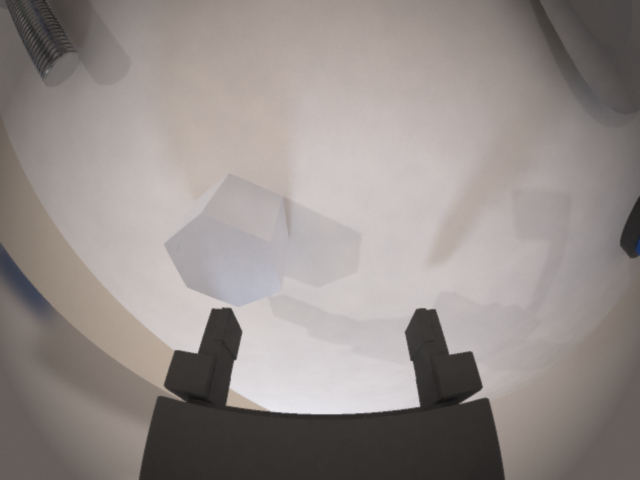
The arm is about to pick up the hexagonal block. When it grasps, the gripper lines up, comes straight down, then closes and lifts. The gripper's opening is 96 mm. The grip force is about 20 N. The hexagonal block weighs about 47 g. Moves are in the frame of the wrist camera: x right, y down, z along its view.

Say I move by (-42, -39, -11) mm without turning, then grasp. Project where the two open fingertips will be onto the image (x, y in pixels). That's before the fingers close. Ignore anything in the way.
(161, 250) and (337, 252)

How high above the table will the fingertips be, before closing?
7 mm

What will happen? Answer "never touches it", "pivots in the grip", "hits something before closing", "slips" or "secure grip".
secure grip

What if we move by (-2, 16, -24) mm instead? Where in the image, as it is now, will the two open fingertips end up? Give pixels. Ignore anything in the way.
(221, 364) and (418, 365)

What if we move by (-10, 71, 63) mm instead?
(256, 372) and (366, 374)

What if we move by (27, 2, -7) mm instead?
(282, 331) and (456, 324)

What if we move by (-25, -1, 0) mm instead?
(198, 314) and (366, 321)
